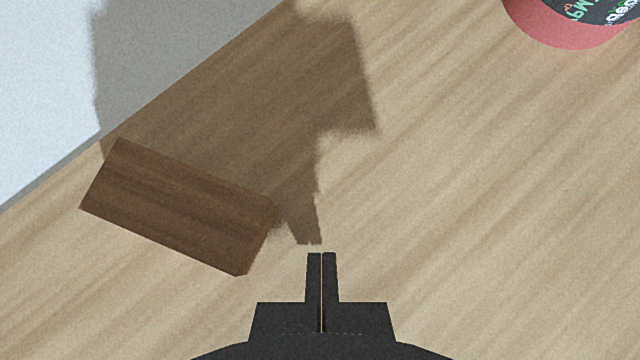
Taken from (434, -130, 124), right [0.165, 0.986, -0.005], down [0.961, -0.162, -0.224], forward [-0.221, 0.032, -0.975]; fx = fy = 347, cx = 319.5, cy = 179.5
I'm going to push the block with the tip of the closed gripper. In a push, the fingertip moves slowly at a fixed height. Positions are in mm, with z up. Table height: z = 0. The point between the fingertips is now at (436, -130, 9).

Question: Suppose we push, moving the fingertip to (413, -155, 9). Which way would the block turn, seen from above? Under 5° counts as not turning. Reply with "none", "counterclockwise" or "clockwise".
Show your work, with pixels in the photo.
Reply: The push goes from (321, 265) to (236, 206).
In the photo, it goes mostly left.
The center of mass is at (187, 208).
The push's line passes above the center of mass.
Pushing left, above the center of mass, turns it counterclockwise.
Answer: counterclockwise
